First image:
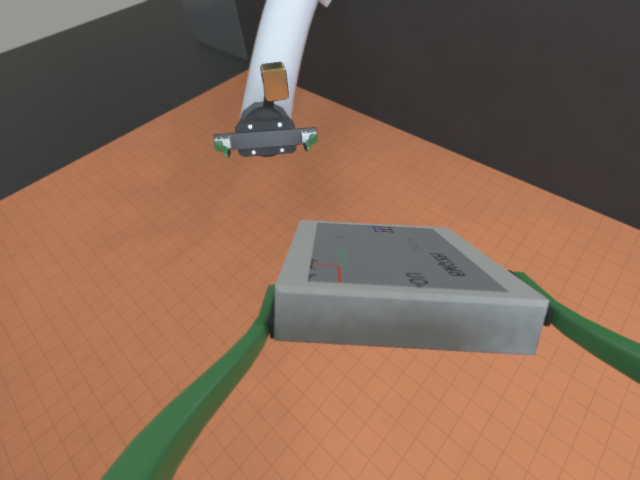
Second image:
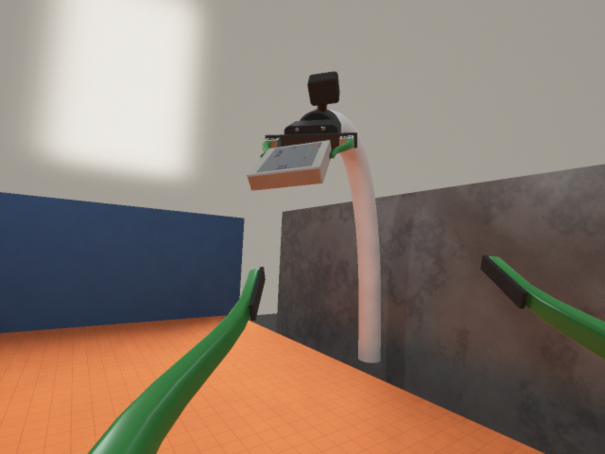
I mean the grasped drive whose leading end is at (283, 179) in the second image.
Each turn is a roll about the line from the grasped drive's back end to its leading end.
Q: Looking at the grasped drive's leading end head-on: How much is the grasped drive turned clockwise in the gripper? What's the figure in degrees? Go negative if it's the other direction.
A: -6.5
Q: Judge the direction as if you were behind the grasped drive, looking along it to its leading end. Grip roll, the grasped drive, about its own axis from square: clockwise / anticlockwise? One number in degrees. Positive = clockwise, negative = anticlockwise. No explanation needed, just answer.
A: +6.5
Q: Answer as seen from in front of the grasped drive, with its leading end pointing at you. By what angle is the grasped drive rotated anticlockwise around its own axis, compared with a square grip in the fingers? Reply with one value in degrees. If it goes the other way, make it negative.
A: +6.5
